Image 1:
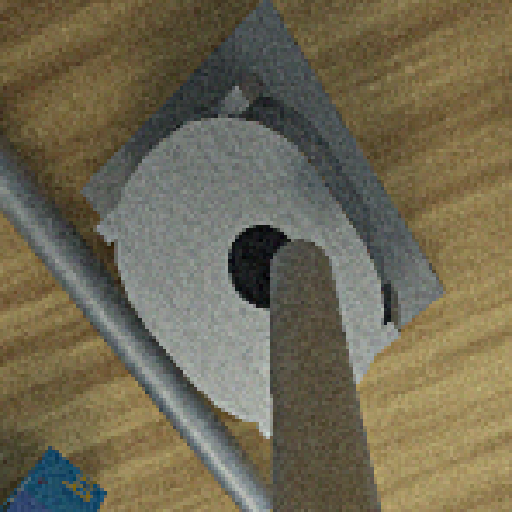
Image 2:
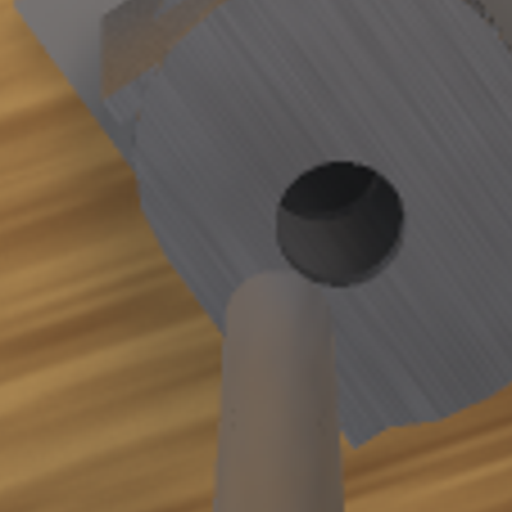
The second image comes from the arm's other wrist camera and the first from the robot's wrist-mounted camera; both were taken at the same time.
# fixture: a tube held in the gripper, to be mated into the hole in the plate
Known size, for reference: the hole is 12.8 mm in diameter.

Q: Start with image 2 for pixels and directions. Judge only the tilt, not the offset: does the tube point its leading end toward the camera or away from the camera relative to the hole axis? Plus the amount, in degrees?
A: Away, 1°
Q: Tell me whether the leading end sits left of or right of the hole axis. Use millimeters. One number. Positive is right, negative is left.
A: -7.9
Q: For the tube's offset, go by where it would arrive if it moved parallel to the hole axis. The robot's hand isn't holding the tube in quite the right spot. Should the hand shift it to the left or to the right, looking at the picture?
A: It should shift it to the right.
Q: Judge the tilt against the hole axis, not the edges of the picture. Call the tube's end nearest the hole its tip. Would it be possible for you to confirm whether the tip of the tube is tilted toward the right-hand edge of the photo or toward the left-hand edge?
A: It is tilted toward the right-hand edge.
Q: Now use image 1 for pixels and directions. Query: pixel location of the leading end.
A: (301, 275)
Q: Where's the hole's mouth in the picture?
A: (265, 268)
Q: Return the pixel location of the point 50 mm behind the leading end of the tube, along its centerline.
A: (313, 389)
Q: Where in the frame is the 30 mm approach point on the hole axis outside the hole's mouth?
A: (246, 320)
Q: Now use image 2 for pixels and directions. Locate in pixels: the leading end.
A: (278, 322)
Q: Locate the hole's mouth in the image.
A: (340, 224)
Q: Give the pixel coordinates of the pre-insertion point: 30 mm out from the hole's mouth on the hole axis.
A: (383, 366)
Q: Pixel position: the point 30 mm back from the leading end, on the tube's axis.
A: (279, 496)
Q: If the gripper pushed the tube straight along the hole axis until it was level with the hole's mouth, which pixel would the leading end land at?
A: (264, 249)
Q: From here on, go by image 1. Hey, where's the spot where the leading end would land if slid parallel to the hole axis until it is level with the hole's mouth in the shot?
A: (307, 250)
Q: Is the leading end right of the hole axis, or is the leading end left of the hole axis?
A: Right
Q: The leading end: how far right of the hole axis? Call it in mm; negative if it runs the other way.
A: +7.4
